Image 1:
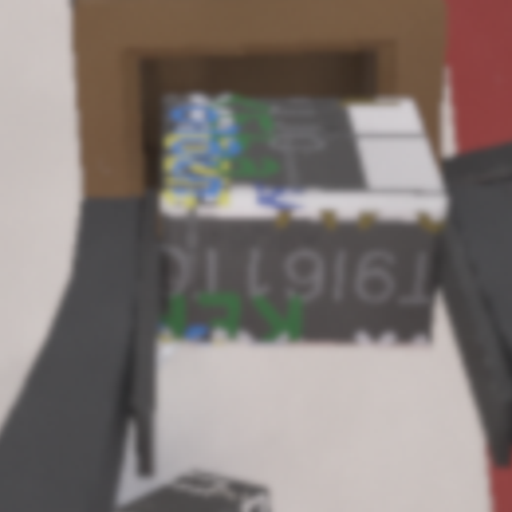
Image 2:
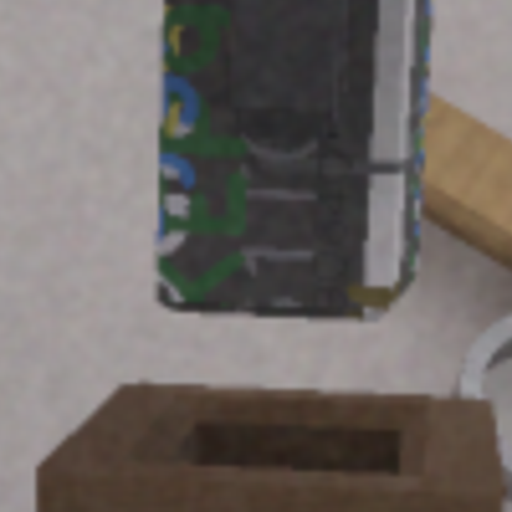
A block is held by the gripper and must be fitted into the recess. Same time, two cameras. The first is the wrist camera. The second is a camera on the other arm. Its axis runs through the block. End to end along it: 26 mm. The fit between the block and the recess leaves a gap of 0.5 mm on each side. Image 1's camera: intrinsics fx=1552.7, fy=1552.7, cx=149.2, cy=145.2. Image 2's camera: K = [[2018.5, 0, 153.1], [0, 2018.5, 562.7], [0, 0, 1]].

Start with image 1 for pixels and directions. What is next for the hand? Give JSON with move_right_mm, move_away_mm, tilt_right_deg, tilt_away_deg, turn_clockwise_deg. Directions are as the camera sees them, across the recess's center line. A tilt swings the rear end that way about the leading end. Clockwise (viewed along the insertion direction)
{"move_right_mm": -2.2, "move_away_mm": 0.1, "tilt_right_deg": 0, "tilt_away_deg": 0, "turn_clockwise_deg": -3}

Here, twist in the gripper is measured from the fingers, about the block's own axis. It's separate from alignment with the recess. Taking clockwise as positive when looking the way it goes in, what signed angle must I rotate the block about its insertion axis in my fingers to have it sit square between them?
-3°

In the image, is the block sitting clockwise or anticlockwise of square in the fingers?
clockwise

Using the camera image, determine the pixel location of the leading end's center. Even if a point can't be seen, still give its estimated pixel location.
(283,163)

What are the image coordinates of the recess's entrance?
(259,128)

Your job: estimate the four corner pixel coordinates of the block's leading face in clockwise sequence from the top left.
(172,100), (402,105), (391,224), (169,220)

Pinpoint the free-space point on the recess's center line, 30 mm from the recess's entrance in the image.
(273,246)

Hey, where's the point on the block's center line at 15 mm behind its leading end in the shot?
(292,223)

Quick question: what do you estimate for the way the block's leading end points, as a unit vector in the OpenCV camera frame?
[0.02, -0.41, 0.91]

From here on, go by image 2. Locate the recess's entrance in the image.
(288,430)

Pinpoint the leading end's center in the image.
(296,298)

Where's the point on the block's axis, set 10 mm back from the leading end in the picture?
(301,166)

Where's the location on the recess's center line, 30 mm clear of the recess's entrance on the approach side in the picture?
(304,40)

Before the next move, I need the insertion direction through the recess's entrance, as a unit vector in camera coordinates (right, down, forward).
[-0.02, 0.97, 0.24]

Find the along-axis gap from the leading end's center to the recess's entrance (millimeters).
10.7

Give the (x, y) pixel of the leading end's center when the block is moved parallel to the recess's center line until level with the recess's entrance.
(290,435)

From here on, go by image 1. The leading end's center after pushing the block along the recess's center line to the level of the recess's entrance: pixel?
(278,126)
